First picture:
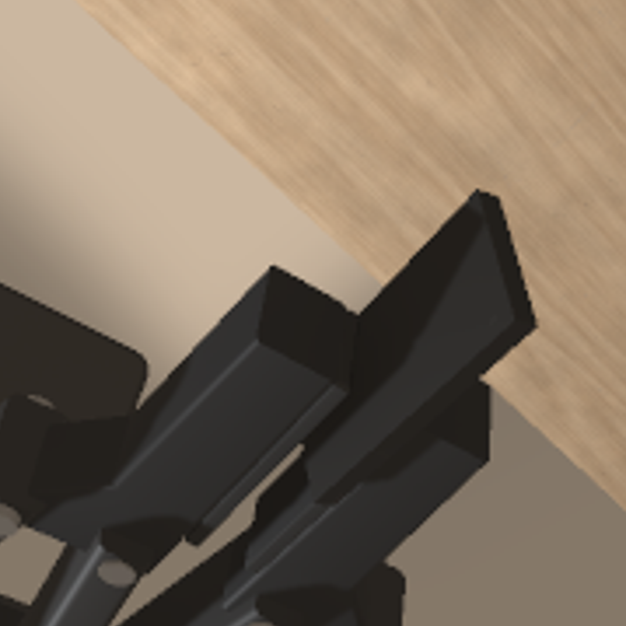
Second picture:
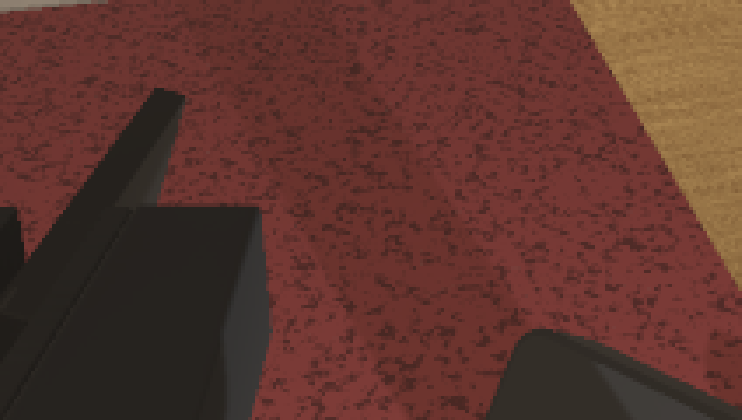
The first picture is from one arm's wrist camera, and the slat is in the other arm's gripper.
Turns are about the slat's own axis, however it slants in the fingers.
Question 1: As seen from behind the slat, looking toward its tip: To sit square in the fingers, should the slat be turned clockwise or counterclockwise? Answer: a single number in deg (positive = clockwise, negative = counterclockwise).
-20
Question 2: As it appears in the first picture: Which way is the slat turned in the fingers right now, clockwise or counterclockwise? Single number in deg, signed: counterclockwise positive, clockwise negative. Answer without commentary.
20
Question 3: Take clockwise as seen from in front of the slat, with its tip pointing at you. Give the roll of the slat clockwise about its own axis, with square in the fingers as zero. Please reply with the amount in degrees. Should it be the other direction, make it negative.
-20
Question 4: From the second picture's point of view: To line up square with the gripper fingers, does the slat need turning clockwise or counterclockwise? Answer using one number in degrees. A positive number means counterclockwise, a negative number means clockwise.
20
